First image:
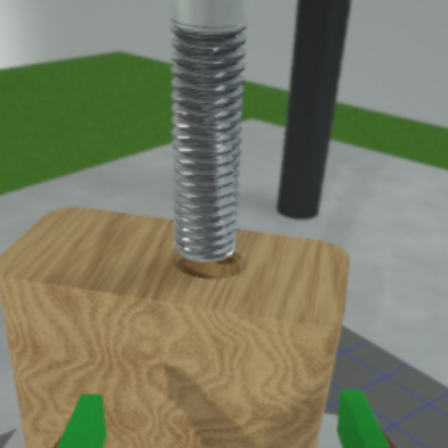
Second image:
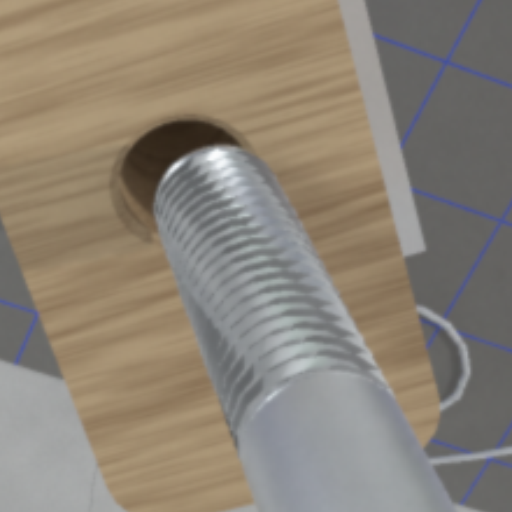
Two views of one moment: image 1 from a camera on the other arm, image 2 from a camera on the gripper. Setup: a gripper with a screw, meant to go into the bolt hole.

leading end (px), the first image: (204, 247)
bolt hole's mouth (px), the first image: (209, 261)
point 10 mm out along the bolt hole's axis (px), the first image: (210, 233)
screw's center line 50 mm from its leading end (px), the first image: (207, 79)
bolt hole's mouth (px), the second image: (186, 184)
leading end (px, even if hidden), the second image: (215, 201)
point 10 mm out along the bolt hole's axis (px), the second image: (192, 213)
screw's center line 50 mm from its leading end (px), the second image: (293, 376)
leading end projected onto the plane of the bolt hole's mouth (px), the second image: (210, 182)
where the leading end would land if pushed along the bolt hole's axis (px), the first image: (203, 266)
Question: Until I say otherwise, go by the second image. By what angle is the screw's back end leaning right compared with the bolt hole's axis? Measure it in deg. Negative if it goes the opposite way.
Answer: 5
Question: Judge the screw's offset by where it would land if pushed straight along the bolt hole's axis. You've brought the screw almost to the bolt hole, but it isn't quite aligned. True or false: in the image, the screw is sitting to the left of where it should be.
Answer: False
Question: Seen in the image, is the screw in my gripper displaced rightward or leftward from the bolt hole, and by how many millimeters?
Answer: Rightward, 3.9 mm
